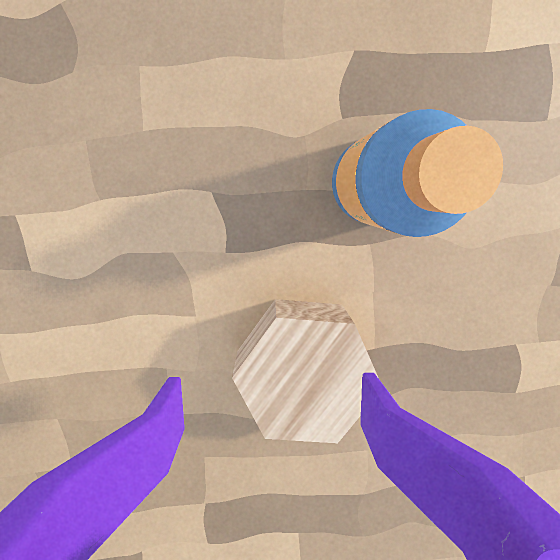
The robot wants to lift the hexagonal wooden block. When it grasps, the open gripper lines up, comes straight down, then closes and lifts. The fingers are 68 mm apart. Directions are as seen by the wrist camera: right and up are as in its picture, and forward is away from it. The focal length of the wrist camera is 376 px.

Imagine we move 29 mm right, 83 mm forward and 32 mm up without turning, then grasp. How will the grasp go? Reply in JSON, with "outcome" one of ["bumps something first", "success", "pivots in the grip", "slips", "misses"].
{"outcome": "bumps something first"}
